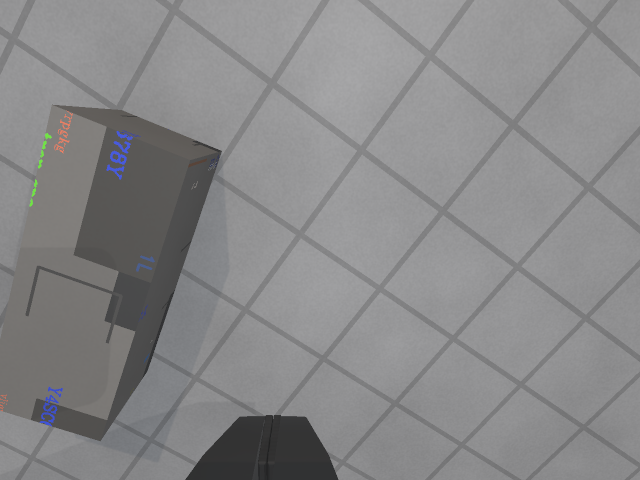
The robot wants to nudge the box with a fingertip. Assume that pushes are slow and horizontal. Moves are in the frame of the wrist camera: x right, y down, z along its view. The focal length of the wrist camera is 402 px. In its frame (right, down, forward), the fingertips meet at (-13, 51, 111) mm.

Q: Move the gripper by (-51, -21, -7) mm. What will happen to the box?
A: It slides, and turns clockwise by about 35° (seen from above).

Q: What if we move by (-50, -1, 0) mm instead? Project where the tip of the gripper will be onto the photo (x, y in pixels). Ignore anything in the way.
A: (91, 420)

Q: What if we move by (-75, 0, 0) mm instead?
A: (1, 425)
